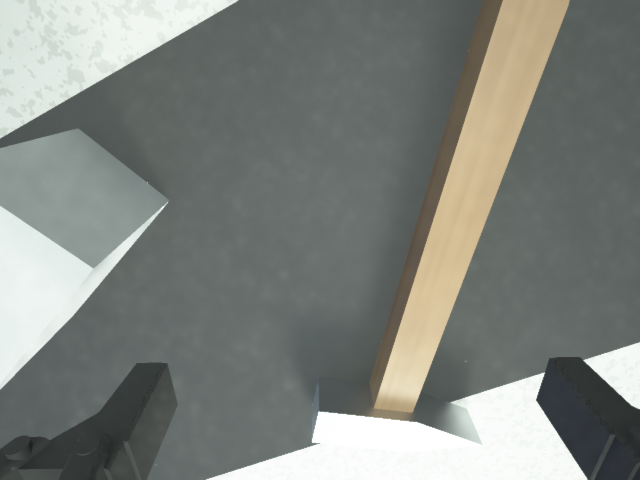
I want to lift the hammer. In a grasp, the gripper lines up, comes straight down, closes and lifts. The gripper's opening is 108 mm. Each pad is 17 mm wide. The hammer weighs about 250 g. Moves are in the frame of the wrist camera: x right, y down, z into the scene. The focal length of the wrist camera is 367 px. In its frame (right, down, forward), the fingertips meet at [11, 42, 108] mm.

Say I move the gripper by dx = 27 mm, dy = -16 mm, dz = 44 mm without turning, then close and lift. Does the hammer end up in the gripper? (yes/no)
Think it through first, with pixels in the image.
Open fingertips: [280, 302] and [542, 298]
Their height above the table: 13 mm
Way in: clear.
The fingers overlap it by 3 mm from their tips.
Width at the pads: 19 mm
Once gripped, the pads press on it head-on.
Weight: about 250 g
Center of mass: [386, 398], 60 mm horizontally from the middle of where it's gripped
The pads can hold that.
Answer: yes

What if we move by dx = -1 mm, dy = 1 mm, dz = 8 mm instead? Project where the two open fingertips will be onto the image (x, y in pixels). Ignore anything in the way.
[179, 376] and [521, 371]

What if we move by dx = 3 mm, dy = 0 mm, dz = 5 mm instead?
[188, 377] and [540, 372]
